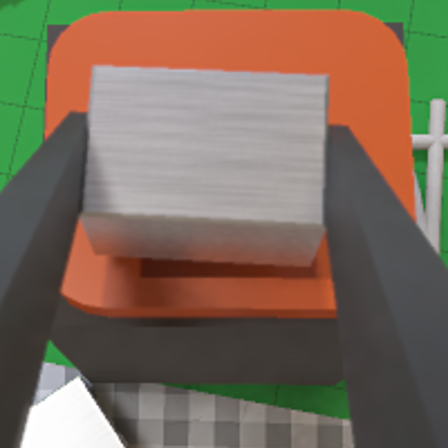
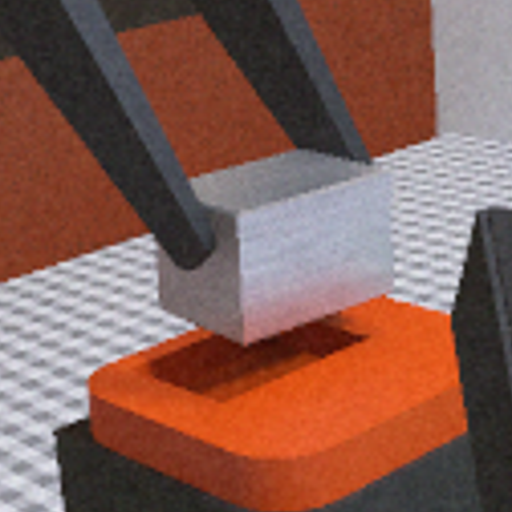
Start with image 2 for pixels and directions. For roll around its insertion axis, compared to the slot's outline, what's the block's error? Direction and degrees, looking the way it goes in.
Clockwise 3°
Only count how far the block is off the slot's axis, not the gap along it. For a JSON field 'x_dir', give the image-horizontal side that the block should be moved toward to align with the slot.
left
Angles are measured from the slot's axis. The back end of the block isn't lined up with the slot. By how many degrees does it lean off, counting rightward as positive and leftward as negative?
+2°
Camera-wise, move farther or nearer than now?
Nearer
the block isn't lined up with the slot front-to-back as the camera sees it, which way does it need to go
forward, toward the camera
